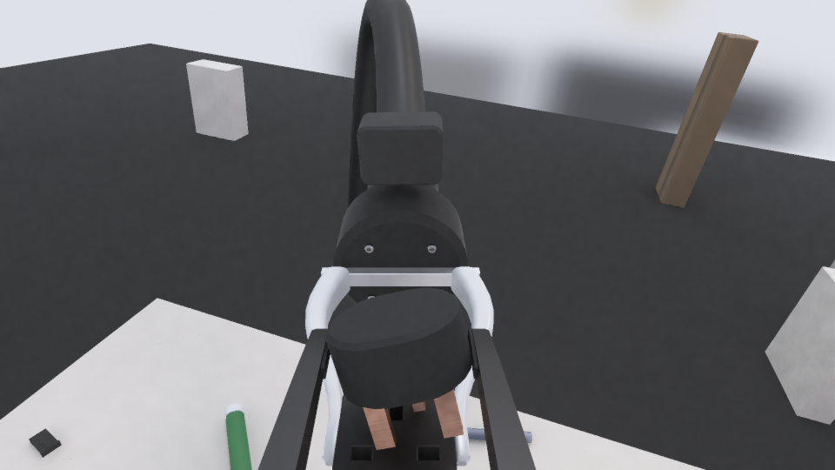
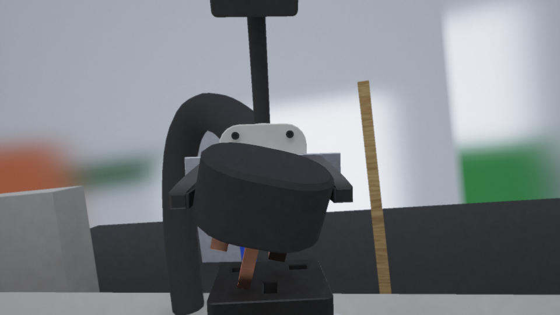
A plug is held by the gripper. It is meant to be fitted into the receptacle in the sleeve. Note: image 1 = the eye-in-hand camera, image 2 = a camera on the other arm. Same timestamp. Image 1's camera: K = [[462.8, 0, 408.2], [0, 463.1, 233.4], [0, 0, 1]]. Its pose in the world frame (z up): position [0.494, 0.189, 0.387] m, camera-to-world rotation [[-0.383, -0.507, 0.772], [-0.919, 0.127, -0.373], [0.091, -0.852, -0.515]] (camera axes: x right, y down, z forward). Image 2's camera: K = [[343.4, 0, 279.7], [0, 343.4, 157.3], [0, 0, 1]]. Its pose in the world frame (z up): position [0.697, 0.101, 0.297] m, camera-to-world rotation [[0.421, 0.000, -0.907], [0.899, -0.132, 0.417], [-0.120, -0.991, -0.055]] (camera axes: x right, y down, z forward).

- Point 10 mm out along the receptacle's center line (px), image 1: (395, 407)
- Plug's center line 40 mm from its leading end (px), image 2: (269, 163)
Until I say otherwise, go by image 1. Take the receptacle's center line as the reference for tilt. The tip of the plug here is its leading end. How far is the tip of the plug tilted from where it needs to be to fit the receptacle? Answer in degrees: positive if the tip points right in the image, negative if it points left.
+13°
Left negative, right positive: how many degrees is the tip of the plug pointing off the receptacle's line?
13°
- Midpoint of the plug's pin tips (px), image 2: (245, 268)
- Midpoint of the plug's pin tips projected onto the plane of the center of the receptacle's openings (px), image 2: (246, 279)
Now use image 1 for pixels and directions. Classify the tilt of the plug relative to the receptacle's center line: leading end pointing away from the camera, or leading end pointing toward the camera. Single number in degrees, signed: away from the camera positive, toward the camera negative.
-14
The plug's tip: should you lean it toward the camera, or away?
away
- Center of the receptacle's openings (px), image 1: (395, 427)
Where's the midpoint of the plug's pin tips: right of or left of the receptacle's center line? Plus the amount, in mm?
Right, 8.4 mm
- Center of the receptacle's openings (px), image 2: (269, 277)
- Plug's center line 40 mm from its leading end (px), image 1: (391, 315)
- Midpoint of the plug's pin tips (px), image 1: (420, 419)
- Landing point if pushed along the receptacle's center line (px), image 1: (420, 426)
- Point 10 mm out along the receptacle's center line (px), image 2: (269, 250)
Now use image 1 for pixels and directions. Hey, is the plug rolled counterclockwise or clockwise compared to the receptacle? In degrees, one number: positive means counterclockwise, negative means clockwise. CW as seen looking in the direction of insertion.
0
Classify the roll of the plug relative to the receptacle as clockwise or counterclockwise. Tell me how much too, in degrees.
0 degrees
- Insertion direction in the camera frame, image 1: [0.00, 0.86, 0.51]
